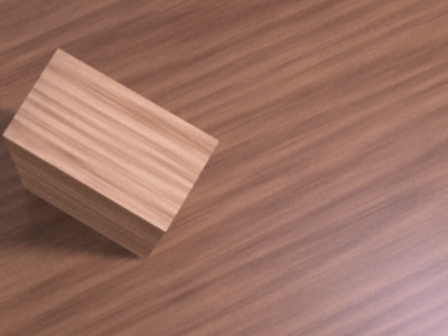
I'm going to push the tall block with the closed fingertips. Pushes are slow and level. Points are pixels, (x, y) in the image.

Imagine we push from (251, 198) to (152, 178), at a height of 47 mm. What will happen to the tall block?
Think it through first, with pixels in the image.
In the image, it goes mostly left.
The center of mass is at (107, 168).
The push's line passes through the center of mass.
Pushing left, through the center of mass, slides it with almost no turn.
Answer: It slides along with almost no turn.
